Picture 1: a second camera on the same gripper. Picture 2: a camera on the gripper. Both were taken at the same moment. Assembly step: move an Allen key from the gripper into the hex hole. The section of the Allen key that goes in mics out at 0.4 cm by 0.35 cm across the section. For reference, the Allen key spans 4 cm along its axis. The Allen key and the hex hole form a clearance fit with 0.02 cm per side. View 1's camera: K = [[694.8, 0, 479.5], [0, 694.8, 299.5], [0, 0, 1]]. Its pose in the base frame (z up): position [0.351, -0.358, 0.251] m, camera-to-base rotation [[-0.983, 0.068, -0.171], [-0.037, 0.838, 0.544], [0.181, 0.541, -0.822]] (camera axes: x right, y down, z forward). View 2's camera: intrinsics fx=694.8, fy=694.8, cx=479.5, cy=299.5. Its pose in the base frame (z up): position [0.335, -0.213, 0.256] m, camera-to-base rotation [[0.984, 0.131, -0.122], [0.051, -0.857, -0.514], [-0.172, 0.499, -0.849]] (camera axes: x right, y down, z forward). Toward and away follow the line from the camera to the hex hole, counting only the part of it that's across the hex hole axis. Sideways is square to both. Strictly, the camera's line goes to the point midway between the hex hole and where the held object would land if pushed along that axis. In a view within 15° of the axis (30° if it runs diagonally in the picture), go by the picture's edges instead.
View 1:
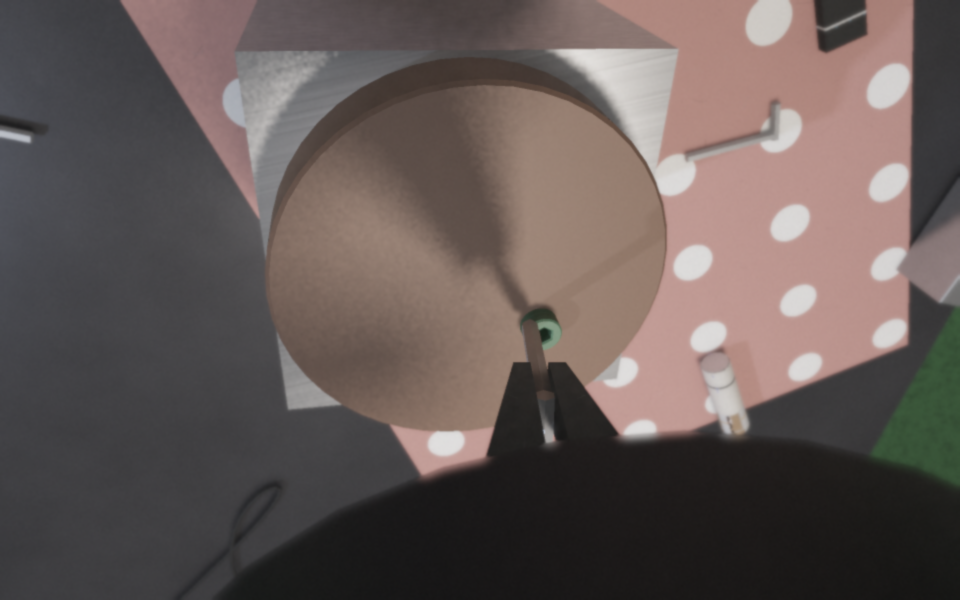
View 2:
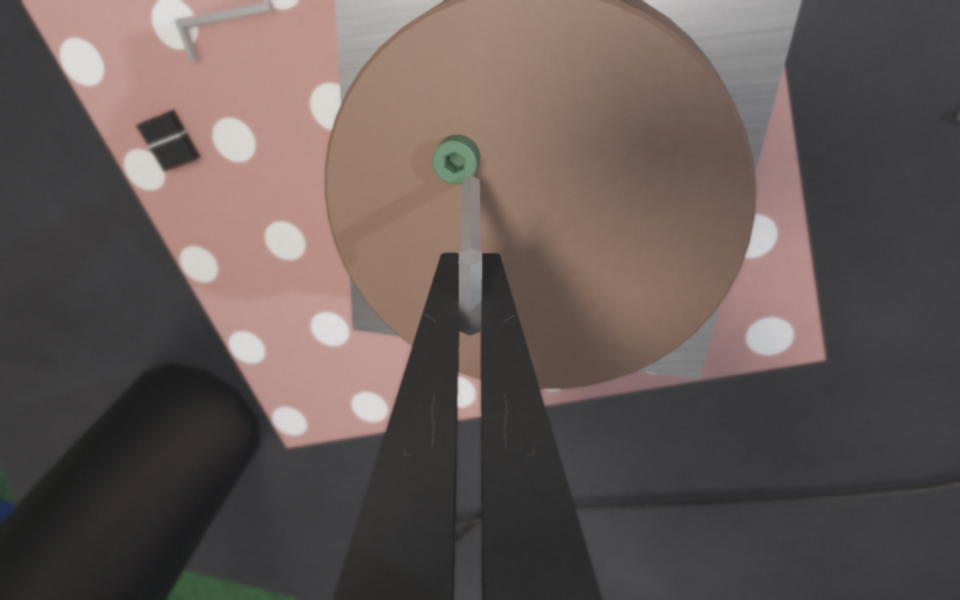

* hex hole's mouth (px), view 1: [543, 336]
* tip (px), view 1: [529, 326]
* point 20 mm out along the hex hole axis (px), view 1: [567, 391]
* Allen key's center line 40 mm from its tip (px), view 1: [544, 410]
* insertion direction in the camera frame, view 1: [-0.18, -0.54, 0.82]
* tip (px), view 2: [471, 183]
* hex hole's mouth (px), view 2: [453, 163]
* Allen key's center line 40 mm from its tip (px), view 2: [469, 326]
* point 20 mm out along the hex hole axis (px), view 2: [430, 201]
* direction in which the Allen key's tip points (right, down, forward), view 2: [0.00, -0.70, 0.71]
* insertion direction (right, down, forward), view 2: [0.17, -0.50, 0.85]
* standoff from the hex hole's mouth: 0.6 mm
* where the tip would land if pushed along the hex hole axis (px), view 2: [471, 182]
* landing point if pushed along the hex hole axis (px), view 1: [529, 325]

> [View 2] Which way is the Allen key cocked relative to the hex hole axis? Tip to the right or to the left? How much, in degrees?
left, 15°

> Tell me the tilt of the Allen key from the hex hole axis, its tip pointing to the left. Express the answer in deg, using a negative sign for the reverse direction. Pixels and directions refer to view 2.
15

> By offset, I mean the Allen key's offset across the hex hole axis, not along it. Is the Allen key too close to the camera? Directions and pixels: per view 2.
No.

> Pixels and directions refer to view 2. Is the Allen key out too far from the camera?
Yes

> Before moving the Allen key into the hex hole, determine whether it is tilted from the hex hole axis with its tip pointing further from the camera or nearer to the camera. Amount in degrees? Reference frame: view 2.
nearer, 8°

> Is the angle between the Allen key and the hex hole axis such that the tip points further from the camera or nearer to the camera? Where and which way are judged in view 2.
nearer

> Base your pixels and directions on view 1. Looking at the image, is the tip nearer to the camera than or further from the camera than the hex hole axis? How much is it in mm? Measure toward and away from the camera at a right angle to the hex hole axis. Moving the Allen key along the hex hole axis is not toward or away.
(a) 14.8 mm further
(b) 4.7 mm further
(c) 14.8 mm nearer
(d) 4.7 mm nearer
d

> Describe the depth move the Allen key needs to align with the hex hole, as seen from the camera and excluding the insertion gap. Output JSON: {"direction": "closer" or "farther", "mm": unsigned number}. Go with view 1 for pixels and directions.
{"direction": "farther", "mm": 4.7}
